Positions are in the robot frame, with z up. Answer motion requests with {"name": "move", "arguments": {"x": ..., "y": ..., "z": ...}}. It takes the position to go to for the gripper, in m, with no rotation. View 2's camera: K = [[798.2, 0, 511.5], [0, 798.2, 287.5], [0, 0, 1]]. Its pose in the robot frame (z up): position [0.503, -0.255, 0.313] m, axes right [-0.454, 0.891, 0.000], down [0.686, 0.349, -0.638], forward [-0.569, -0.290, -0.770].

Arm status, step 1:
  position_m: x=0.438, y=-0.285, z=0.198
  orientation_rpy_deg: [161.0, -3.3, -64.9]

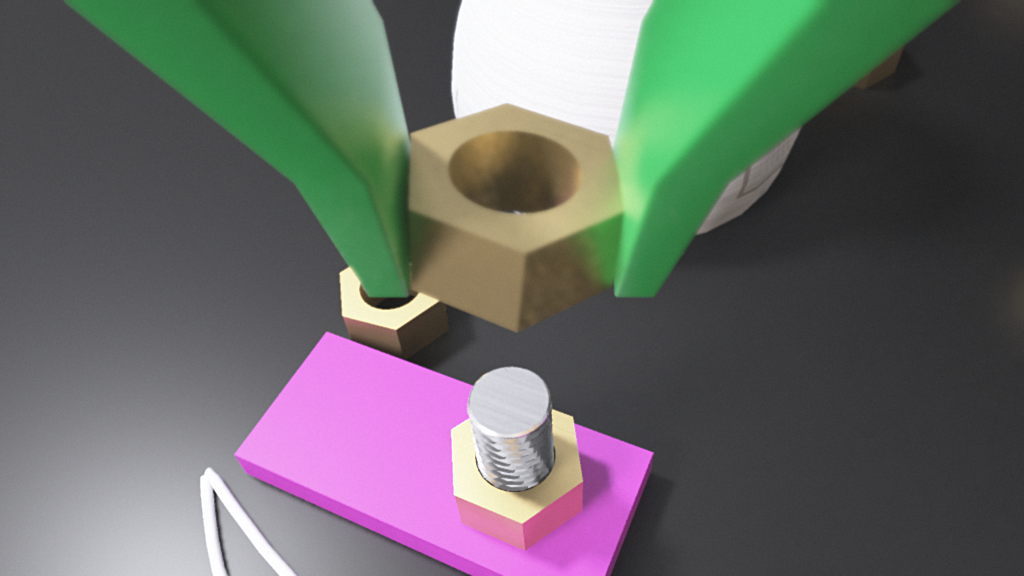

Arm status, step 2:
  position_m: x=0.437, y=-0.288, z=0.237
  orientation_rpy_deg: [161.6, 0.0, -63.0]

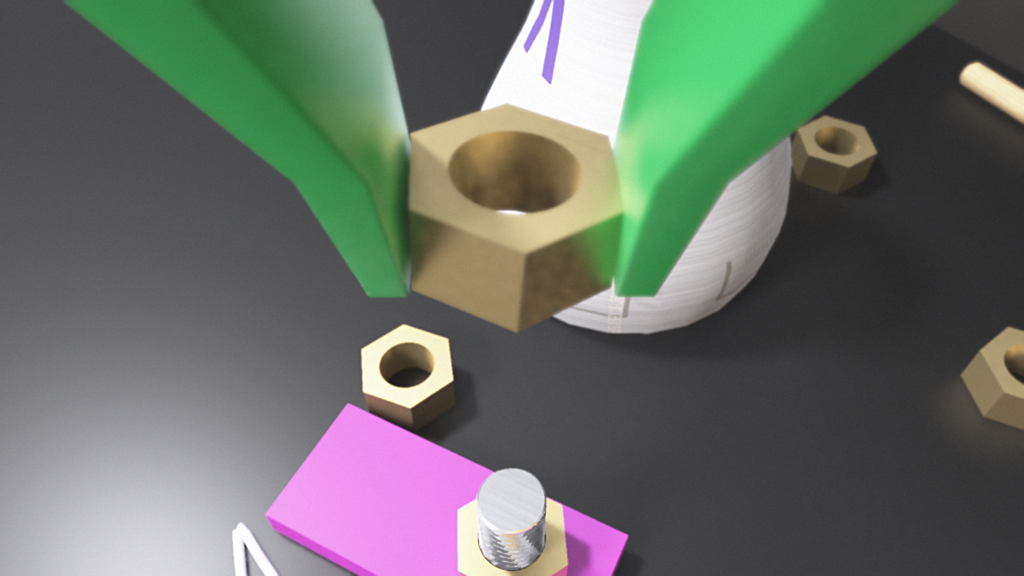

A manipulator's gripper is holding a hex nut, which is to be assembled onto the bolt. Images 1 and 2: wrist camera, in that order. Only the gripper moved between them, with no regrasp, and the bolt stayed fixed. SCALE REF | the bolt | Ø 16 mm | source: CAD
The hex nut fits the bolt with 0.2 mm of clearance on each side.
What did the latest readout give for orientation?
[161.6, 0.0, -63.0]
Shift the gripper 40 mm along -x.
{"name": "move", "arguments": {"x": 0.397, "y": -0.288, "z": 0.237}}
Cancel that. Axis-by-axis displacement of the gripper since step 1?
x=-0.001, y=-0.003, z=0.039
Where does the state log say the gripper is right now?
x=0.437, y=-0.288, z=0.237
